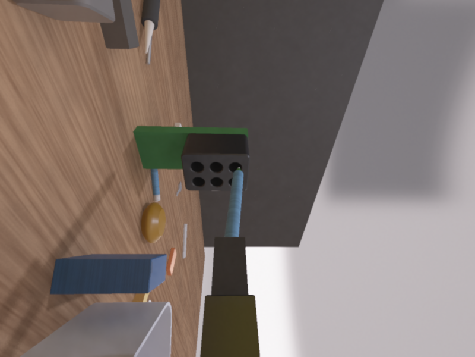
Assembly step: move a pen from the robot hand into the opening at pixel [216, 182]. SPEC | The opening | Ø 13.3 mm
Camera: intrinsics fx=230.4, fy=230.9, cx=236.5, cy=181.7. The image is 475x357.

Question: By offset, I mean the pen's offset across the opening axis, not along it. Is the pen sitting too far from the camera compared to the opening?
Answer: No
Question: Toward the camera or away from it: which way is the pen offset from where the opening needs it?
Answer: Toward
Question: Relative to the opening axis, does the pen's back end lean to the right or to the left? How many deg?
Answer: 5.3° left
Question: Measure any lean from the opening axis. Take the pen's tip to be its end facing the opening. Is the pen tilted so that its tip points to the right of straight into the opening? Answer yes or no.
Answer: yes
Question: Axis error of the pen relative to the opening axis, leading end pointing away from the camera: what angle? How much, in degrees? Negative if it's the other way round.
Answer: 2.4
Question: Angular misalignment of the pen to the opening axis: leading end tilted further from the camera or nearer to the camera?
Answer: Further
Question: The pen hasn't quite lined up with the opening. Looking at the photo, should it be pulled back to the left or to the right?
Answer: It should be pulled back to the left.
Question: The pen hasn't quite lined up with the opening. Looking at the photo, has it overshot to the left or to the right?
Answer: It has overshot to the right.
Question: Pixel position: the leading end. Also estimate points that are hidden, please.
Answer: x=239, y=167
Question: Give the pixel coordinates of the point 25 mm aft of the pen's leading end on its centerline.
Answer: x=237, y=183
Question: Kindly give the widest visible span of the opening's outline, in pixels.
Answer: 12
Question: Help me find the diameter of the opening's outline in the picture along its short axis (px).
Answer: 9
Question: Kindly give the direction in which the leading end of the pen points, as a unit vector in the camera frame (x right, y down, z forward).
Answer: [0.07, -0.60, 0.80]
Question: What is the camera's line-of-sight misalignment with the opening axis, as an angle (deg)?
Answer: 39.7
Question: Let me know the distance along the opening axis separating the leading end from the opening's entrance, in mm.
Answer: 19.7
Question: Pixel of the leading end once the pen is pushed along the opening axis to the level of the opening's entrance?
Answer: x=238, y=155
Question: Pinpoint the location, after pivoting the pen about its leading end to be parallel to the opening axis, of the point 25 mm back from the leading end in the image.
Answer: x=239, y=184
